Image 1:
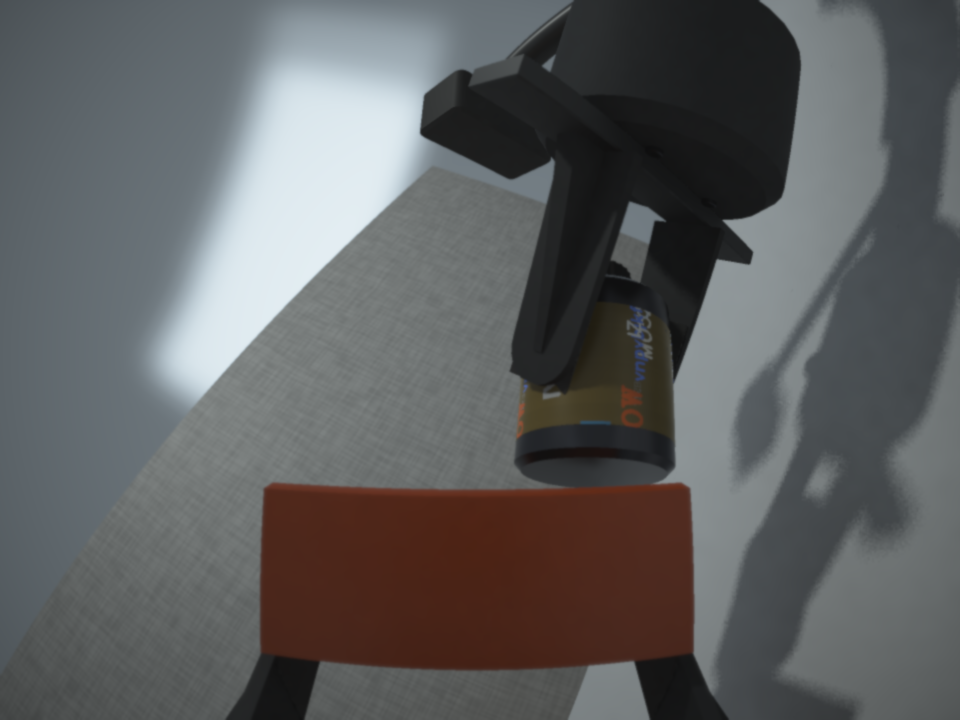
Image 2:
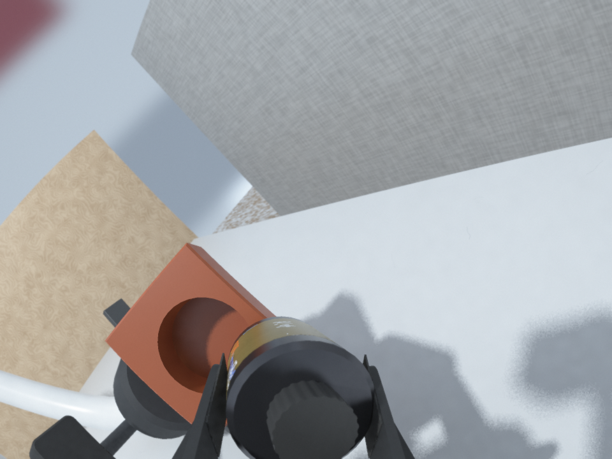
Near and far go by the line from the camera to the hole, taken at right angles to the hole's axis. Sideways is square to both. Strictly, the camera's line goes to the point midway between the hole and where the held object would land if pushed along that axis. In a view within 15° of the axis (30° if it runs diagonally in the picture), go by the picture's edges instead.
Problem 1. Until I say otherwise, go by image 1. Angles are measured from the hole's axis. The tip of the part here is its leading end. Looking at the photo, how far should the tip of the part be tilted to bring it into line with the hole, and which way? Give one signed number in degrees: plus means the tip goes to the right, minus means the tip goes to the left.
5°
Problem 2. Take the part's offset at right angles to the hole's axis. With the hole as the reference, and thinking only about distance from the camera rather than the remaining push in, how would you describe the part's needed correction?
Closer to the camera
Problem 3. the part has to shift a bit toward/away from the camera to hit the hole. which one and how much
toward, 22.1 mm
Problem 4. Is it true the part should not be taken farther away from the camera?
Yes
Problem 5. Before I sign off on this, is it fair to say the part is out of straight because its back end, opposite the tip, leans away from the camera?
Yes
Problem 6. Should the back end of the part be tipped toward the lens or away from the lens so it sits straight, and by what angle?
Toward the lens, 6°
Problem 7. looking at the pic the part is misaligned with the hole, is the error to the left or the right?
to the right
